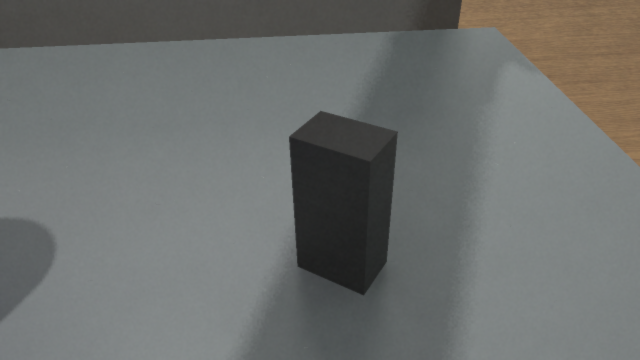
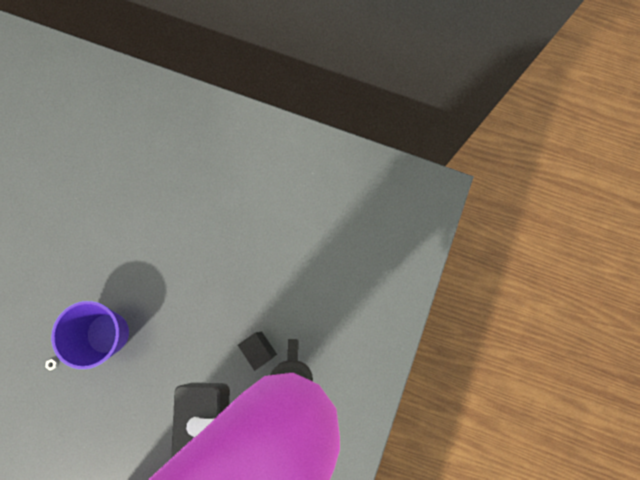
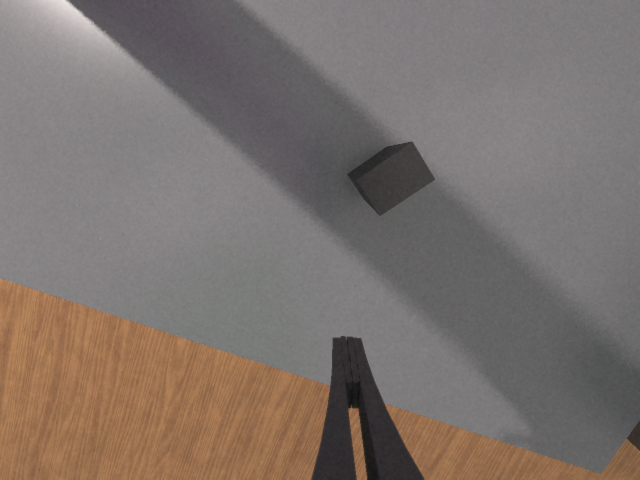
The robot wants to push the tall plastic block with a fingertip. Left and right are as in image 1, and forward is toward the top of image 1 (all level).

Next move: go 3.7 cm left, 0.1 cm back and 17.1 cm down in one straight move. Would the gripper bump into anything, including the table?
Yes.
